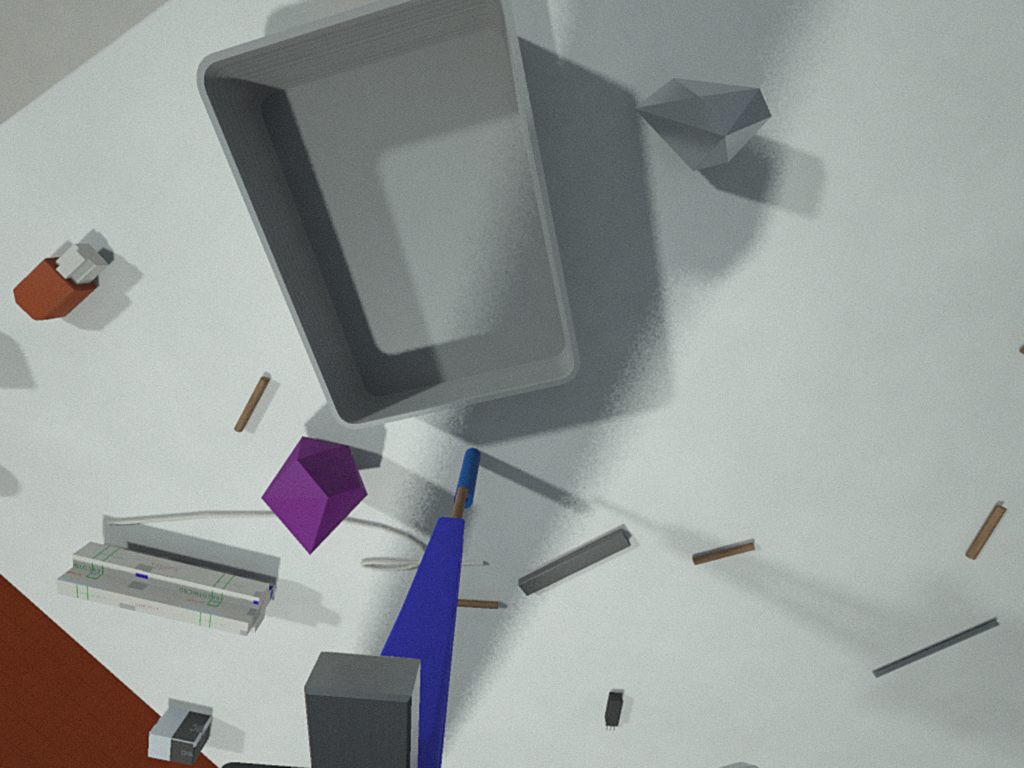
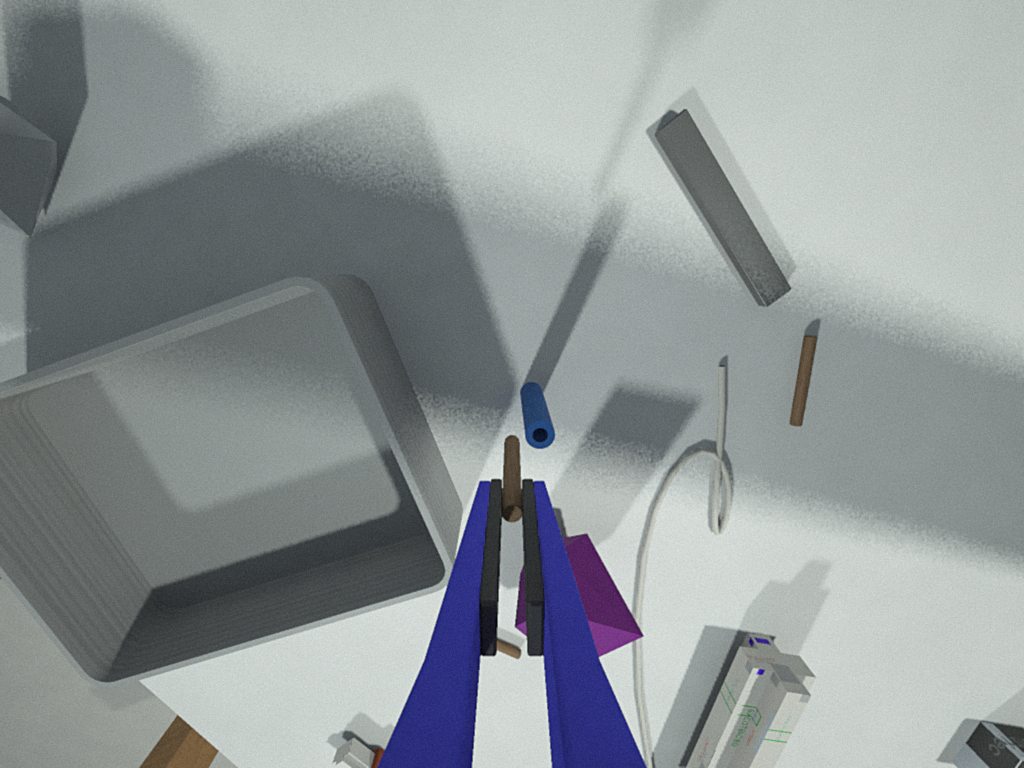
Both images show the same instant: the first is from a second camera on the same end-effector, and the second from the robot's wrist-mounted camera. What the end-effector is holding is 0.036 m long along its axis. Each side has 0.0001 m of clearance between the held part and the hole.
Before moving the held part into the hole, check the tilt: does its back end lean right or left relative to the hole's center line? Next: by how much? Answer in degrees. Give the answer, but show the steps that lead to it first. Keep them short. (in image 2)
Leading end at (511, 441)
30 mm back along its center line: (511, 498)
If it were straight, that would be at (514, 498)
The difference has a component of 2.4 px left
At about 4.67 px/mm, that's 2.4 / 4.67 = 0.5 mm
Its back end leans asin(0.5 / 30) = 1° that way, so its leading end points right
Answer: 1° left
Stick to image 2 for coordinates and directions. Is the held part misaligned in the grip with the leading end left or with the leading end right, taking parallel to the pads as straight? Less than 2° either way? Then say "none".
none
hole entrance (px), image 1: (463, 500)
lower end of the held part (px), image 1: (462, 490)
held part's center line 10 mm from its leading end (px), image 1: (459, 503)
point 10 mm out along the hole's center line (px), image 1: (460, 514)
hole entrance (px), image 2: (540, 435)
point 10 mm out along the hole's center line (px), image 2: (543, 449)
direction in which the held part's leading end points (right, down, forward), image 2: [0.00, -0.28, 0.96]
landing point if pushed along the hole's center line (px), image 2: (511, 435)
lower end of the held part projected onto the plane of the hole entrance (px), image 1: (464, 485)
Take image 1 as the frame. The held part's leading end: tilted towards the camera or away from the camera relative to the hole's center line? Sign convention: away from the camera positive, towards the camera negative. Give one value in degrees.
1
